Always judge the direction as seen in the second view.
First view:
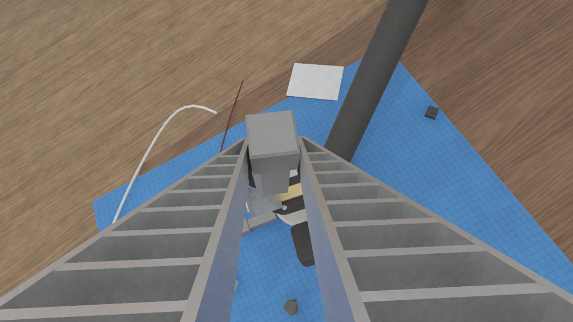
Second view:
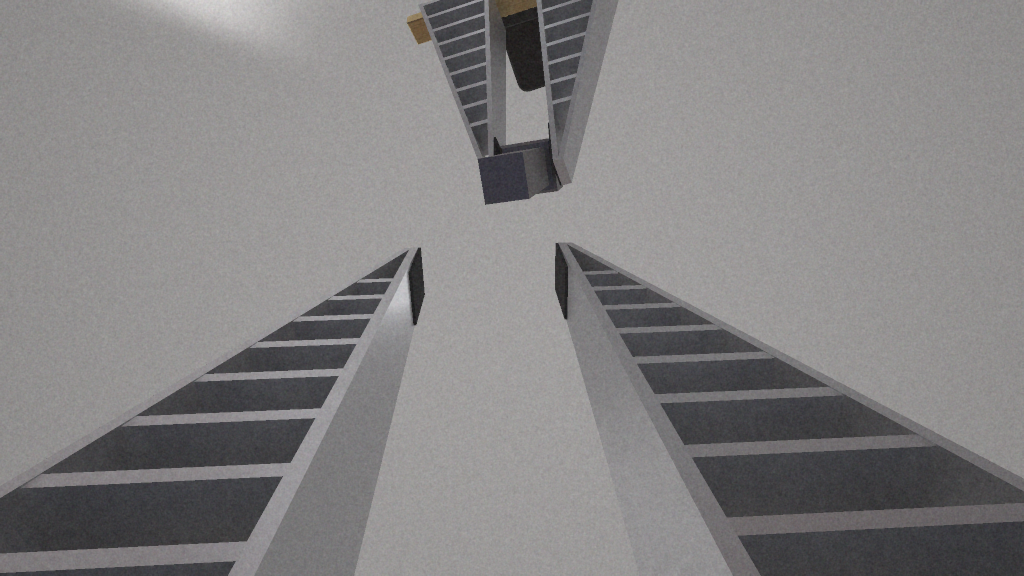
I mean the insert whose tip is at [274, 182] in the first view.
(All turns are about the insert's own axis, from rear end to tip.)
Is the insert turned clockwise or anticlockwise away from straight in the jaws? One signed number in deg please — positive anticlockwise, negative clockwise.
-5
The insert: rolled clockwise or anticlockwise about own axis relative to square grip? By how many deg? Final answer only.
clockwise, 5°
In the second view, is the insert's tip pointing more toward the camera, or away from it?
toward
